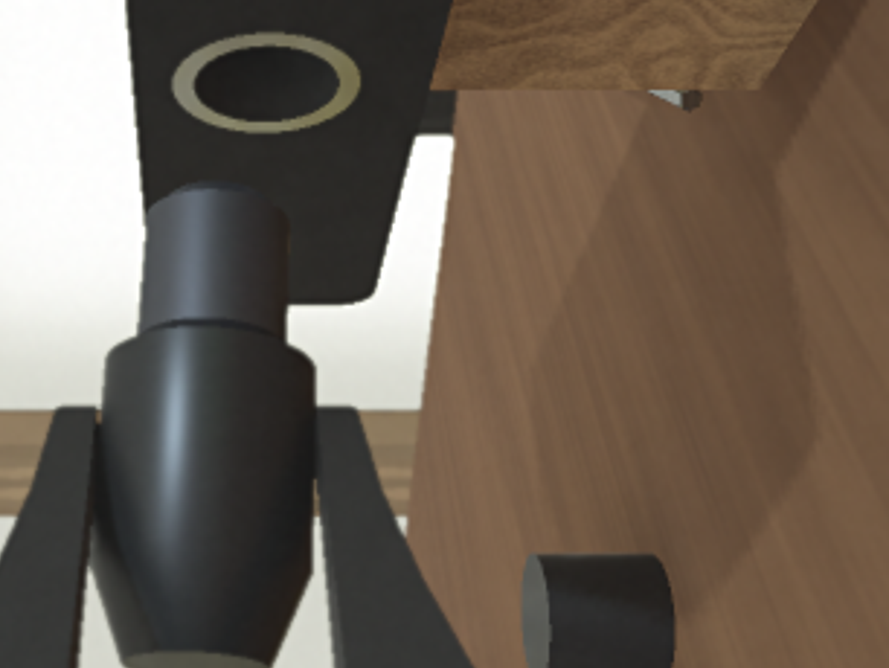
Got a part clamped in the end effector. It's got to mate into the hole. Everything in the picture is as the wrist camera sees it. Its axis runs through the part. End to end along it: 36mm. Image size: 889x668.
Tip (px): [218, 205]
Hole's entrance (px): [266, 85]
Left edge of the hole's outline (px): [193, 86]
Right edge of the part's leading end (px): [268, 207]
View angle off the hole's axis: 59 degrees
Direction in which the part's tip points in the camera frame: [0.05, -0.90, 0.43]
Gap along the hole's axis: 10 mm
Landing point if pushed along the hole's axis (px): [217, 95]

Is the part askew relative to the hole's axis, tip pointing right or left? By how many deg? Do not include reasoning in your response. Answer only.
3 degrees right

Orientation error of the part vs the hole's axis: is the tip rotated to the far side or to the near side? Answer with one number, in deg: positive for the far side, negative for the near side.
2

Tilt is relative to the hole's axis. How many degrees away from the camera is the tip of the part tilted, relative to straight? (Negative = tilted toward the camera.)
2°

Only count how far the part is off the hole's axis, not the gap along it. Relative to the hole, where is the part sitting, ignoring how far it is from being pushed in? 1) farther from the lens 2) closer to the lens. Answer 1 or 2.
1

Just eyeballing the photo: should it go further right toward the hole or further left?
It should go further right.

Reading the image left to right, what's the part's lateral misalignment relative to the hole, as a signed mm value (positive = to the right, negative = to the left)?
-4 mm
